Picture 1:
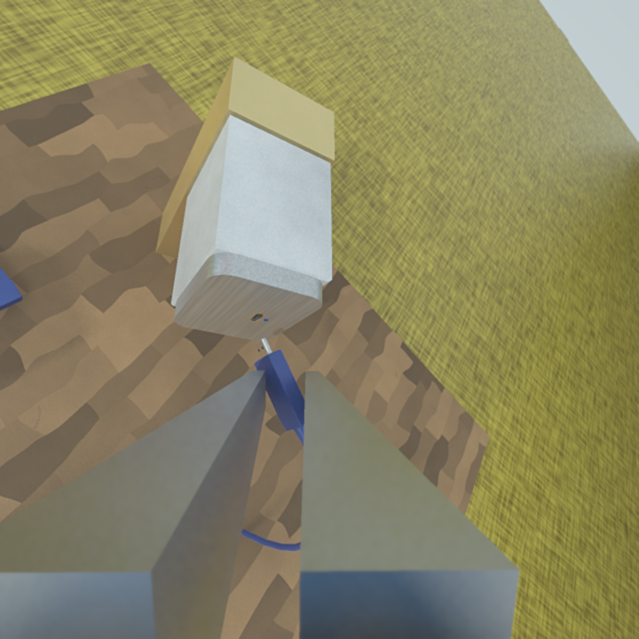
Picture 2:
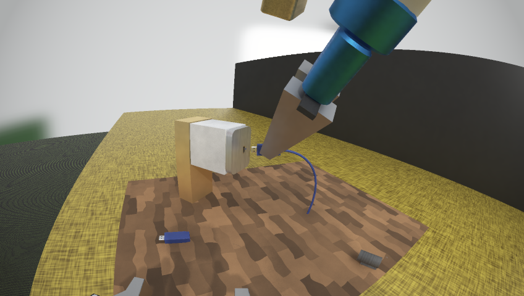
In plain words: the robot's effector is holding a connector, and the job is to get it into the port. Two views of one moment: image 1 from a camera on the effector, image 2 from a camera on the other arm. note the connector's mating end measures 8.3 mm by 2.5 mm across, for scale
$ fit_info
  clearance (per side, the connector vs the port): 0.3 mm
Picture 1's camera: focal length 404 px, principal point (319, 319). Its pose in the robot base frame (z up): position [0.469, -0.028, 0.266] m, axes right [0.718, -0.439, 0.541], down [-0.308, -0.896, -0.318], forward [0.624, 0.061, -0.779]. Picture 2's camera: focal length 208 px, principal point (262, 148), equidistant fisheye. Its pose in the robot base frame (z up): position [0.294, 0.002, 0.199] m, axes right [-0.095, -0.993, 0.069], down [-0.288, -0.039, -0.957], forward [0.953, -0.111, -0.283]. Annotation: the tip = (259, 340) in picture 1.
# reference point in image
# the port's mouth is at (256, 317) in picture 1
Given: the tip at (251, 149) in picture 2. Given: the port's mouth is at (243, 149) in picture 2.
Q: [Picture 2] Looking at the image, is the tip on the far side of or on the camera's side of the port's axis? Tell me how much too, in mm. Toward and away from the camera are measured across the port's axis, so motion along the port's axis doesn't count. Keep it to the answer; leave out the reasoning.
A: Far side, 0.5 mm
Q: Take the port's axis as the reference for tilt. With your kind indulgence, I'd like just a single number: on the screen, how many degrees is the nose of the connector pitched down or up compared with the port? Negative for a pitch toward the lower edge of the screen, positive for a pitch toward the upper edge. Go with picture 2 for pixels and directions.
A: -10.8°
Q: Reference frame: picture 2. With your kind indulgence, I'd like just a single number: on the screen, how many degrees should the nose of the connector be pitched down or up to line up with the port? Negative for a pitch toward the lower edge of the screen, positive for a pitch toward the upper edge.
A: +10.8°
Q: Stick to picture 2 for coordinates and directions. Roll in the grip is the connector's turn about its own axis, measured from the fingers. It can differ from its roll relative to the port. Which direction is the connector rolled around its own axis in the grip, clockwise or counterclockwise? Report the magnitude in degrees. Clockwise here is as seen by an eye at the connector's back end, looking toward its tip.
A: Clockwise, 33.2 deg
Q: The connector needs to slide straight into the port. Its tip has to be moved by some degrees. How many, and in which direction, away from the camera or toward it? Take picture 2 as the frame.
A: 27.9 degrees, away from the camera.
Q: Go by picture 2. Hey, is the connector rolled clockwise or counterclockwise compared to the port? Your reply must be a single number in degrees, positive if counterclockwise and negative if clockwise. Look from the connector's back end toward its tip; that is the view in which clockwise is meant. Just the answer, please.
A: 1.3
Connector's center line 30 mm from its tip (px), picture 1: (290, 407)
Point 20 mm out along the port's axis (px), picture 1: (253, 362)
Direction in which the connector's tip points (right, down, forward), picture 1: [-0.43, -0.90, 0.10]
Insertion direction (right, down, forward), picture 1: [0.00, -0.93, 0.38]
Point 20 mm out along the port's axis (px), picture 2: (257, 152)
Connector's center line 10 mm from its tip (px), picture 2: (259, 149)
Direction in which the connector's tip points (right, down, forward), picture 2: [-1.00, -0.02, -0.07]
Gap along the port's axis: 10.9 mm
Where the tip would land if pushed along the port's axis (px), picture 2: (244, 147)
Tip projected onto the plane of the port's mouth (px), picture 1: (261, 316)
